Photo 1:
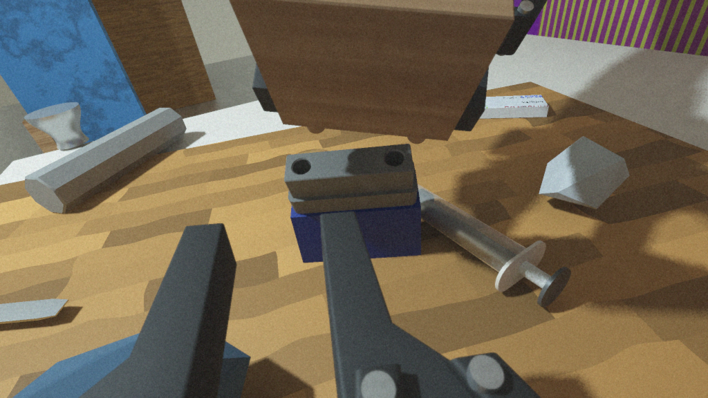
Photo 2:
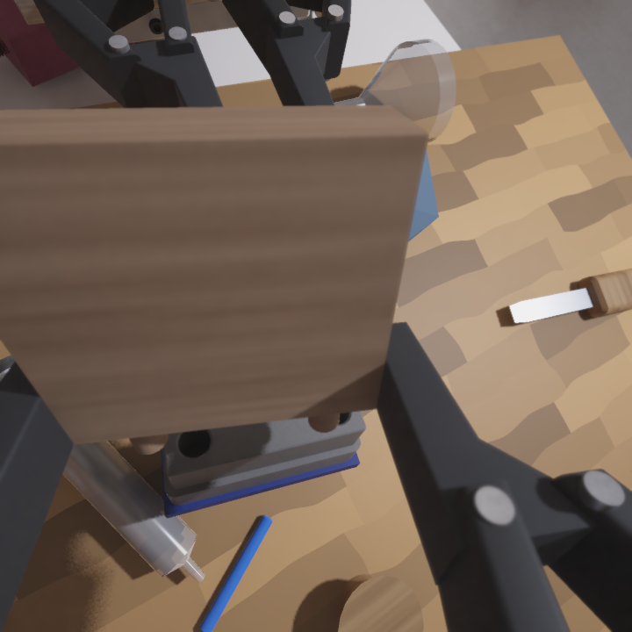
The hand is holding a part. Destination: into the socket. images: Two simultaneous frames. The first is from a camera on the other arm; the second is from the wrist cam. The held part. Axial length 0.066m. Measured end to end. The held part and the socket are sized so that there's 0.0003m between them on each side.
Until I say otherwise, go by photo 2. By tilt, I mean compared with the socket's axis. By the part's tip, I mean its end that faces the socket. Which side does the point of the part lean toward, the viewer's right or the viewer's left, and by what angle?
The viewer's right, 10°
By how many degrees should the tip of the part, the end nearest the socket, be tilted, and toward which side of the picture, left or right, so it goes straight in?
10° to the left
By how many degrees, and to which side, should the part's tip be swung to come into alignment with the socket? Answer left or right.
10 degrees, left
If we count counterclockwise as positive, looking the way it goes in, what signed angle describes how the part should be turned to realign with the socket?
9°
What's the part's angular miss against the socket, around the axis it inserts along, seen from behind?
9 degrees clockwise
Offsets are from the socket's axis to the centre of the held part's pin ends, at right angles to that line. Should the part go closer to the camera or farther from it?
Farther
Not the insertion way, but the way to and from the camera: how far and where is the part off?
7.2 mm too close to the camera
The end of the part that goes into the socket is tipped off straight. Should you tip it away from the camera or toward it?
away
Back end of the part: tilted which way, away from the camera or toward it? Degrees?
Away from the camera, 13°
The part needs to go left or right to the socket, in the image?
Right
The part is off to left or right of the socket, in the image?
Left
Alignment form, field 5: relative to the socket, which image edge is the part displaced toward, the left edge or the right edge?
Left edge
